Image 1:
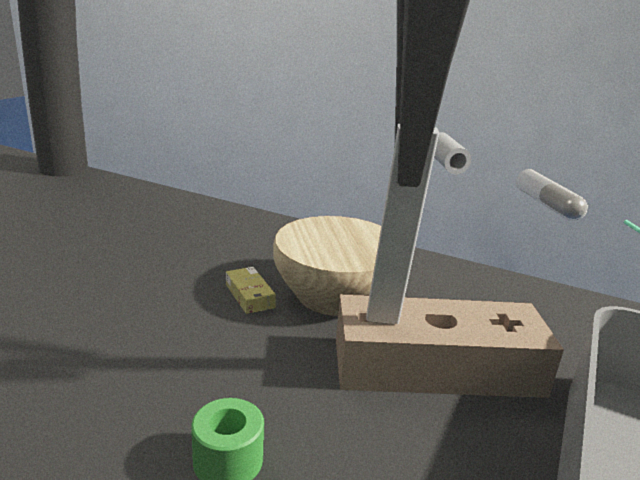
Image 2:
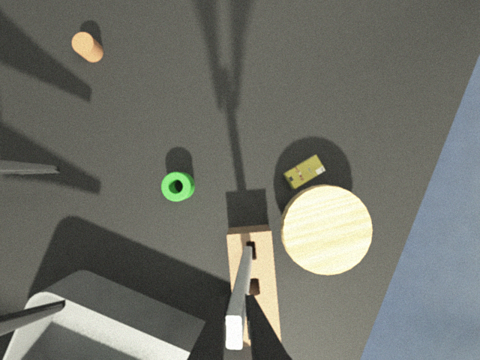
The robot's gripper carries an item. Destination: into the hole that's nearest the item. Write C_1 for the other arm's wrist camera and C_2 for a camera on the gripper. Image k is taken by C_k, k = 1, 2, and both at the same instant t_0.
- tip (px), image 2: [247, 255]
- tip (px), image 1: [382, 317]
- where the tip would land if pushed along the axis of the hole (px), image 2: [247, 254]
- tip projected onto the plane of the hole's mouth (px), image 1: [382, 320]
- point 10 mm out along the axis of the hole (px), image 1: [376, 300]
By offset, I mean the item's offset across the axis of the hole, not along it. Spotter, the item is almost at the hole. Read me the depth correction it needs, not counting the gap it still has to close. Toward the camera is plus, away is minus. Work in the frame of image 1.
-2.9 mm
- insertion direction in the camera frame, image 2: [0.00, -0.01, 1.00]
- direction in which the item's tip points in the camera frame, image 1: [-0.09, 0.85, 0.52]
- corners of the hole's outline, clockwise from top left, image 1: [357, 311], [389, 312], [392, 322], [358, 320]
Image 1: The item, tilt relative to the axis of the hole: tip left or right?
left
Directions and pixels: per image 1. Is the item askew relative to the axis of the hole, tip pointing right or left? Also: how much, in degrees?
left, 2°
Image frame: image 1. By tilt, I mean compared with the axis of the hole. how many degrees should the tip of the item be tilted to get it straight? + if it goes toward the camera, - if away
+6°
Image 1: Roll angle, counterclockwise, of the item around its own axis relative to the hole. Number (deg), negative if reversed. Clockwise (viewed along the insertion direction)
-4
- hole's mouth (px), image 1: [374, 316]
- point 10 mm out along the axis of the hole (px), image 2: [251, 253]
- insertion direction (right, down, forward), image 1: [-0.07, 0.90, 0.42]
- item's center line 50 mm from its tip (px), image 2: [243, 280]
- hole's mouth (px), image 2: [251, 250]
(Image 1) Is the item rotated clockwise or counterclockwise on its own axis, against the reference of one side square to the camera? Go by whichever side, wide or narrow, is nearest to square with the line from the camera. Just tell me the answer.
counterclockwise
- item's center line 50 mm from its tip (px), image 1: [398, 234]
